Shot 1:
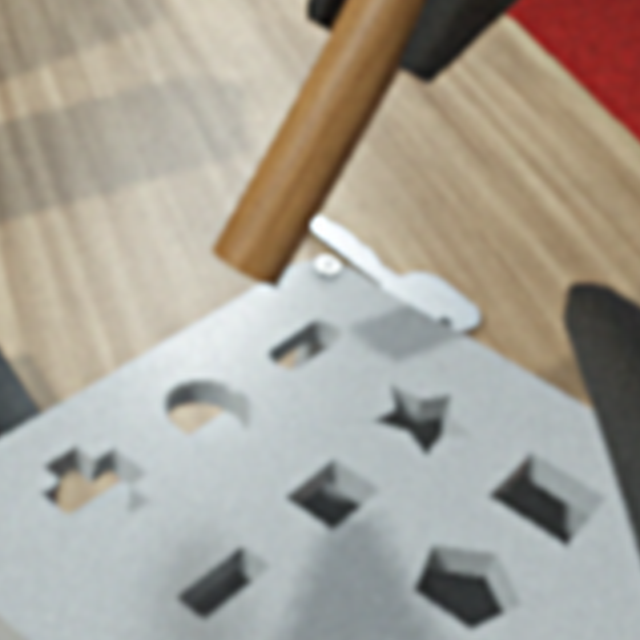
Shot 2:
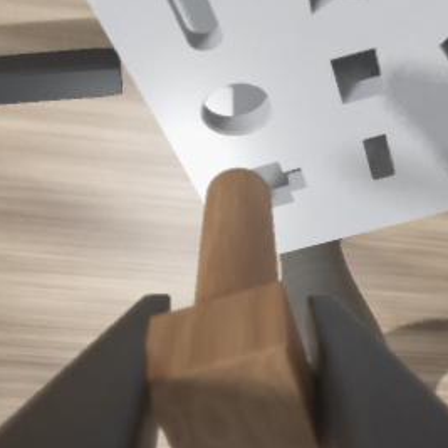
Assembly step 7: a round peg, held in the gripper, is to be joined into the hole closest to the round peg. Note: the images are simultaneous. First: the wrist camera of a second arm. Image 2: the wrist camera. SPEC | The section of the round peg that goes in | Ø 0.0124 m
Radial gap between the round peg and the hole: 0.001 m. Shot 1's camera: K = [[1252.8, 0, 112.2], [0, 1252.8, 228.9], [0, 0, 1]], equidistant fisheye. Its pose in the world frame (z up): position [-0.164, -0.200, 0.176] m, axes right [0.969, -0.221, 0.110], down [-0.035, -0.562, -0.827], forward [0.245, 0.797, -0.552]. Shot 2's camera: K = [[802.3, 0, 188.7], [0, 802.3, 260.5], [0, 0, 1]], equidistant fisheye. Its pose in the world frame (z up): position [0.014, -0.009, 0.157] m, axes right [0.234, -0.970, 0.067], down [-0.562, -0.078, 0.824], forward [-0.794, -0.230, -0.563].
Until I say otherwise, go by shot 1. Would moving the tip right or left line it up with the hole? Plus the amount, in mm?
1 mm left

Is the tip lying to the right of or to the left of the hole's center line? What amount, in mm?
1 mm right
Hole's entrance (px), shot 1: (209, 408)
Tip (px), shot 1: (244, 268)
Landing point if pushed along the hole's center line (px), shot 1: (218, 393)
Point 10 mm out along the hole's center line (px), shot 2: (243, 145)
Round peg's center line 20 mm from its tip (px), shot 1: (306, 158)
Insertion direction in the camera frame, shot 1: [-0.11, 0.83, 0.55]
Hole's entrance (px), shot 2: (237, 110)
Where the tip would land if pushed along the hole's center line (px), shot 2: (224, 99)
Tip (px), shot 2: (238, 198)
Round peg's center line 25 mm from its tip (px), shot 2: (237, 259)

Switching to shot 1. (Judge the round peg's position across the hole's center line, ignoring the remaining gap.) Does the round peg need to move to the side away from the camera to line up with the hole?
No

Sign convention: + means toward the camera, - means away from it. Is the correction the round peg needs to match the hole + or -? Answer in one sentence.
The correction is +.
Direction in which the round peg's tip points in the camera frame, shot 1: [-0.47, 0.86, 0.20]
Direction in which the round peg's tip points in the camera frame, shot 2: [0.06, -0.46, 0.89]
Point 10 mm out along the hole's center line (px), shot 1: (219, 363)

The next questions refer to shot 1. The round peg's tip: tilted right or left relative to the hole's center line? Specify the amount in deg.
17.6° left

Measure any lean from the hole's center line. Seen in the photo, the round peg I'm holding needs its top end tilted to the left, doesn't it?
Yes

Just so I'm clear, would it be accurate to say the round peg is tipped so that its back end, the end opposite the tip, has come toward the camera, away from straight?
No

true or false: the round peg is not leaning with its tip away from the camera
true

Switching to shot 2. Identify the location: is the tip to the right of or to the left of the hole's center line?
Left

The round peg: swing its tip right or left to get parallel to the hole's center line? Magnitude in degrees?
2.8° left

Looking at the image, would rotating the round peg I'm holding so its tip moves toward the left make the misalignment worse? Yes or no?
No
